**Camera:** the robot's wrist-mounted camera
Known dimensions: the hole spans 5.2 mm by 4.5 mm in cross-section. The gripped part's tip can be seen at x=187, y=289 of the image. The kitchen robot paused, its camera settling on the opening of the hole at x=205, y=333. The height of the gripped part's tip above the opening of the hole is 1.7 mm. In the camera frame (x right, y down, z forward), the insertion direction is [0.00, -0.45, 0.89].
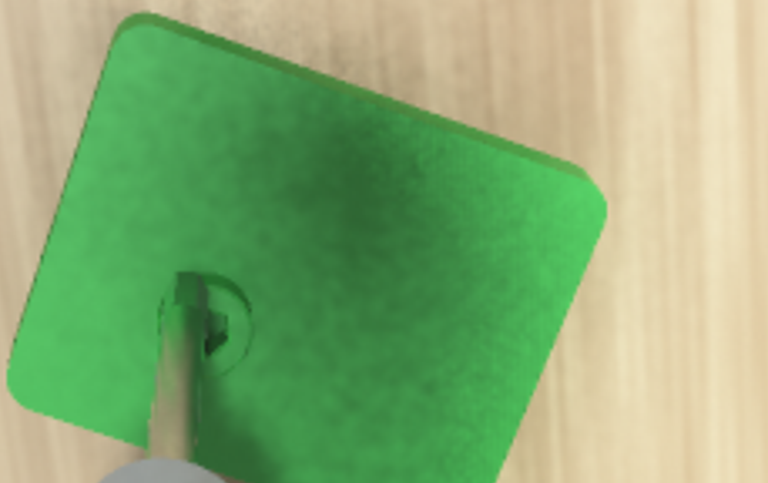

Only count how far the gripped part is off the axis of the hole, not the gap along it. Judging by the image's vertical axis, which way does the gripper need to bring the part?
Down
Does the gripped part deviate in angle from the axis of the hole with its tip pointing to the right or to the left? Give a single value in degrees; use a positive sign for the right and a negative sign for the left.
3
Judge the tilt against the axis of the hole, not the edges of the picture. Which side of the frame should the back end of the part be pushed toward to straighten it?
Right
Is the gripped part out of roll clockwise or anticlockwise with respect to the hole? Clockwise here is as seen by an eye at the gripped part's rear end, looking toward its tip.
anticlockwise
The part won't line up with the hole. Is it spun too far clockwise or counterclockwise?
It's spun 18° too far counterclockwise.
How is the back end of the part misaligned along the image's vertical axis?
Tilted down
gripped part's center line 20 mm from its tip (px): x=180, y=363
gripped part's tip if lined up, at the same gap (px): x=206, y=337
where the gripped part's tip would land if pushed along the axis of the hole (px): x=187, y=285
